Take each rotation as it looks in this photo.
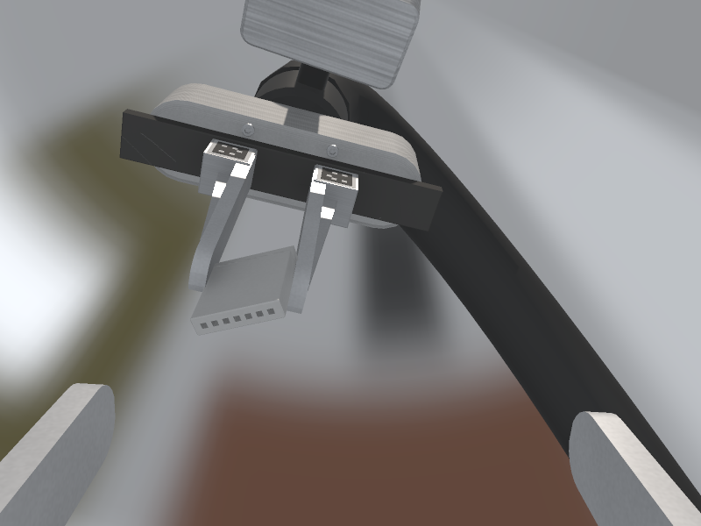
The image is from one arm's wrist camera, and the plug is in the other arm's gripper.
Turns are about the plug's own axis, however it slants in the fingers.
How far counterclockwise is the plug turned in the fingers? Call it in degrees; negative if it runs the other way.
30
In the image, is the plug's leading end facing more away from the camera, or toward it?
Toward
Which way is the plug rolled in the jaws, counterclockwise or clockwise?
Counterclockwise
